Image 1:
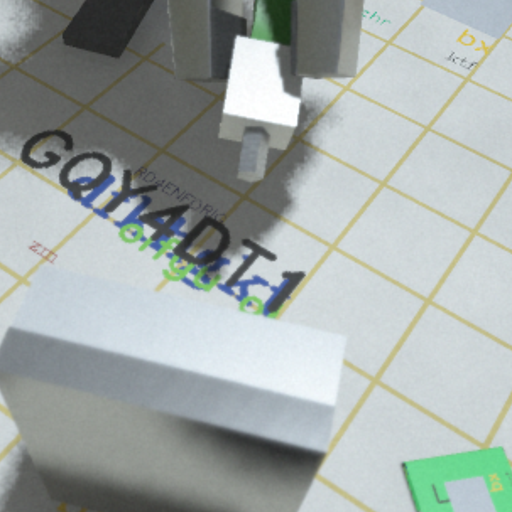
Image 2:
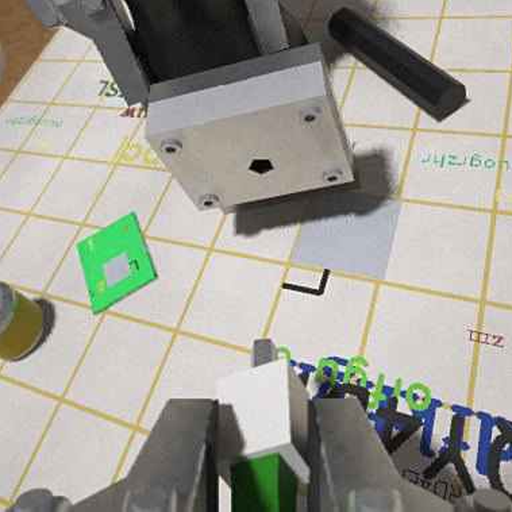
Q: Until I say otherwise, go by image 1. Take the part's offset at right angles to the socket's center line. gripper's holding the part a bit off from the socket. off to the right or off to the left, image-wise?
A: to the right
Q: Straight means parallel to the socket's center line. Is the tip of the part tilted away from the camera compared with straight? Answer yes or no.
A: yes
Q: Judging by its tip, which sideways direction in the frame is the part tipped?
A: Right
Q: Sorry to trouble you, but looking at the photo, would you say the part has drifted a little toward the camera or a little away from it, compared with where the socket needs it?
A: away
